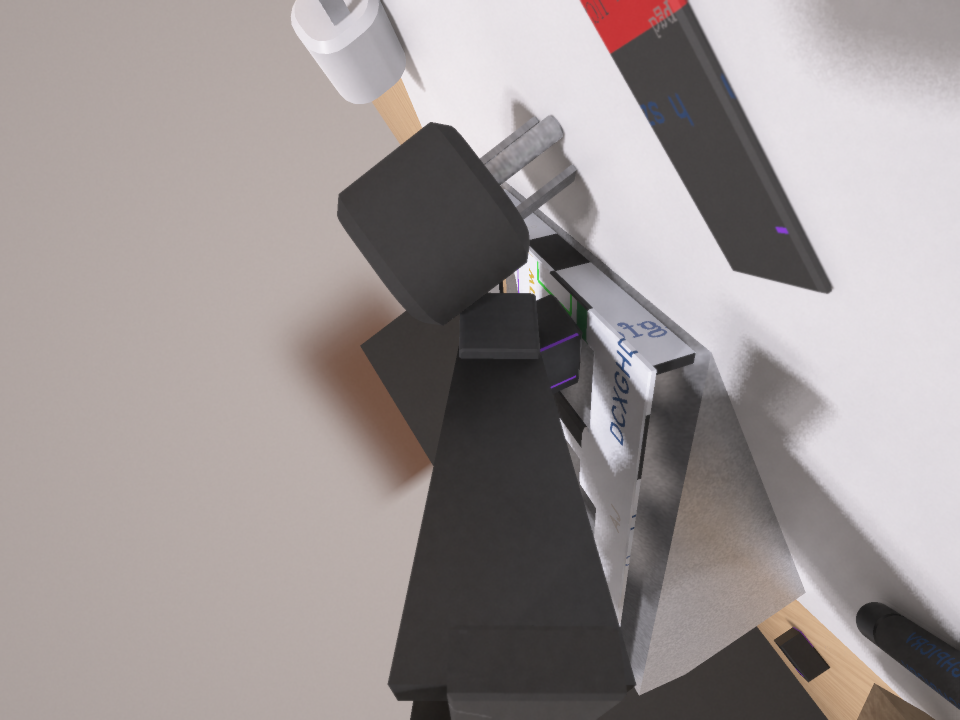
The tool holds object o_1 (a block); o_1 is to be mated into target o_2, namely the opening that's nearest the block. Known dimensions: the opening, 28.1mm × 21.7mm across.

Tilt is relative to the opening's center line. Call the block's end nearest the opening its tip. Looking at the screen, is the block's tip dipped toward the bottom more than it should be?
No

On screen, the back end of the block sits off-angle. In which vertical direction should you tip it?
Up

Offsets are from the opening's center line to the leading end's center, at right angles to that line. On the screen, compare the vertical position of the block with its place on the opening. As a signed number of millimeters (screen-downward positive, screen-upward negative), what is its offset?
-9 mm

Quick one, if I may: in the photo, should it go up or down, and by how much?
Down, 9 mm

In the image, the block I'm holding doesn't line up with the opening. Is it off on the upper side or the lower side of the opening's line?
upper

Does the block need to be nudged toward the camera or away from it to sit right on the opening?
Away from it

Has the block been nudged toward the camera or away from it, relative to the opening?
Toward it

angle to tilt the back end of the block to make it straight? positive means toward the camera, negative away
+4°

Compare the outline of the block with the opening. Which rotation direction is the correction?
Counterclockwise

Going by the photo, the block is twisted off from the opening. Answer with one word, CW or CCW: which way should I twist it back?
CCW

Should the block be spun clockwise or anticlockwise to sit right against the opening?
anticlockwise
